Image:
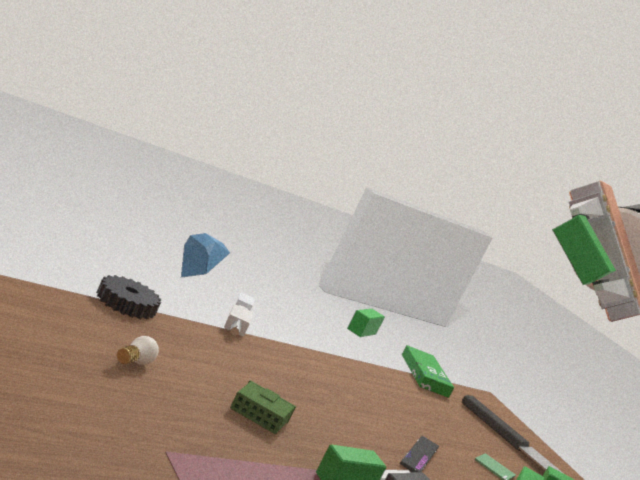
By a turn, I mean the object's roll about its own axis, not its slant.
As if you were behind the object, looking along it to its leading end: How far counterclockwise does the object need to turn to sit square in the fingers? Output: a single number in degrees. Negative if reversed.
12
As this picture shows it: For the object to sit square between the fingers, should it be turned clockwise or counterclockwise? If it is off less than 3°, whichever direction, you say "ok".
clockwise
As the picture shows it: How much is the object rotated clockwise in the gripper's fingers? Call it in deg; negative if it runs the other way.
-12
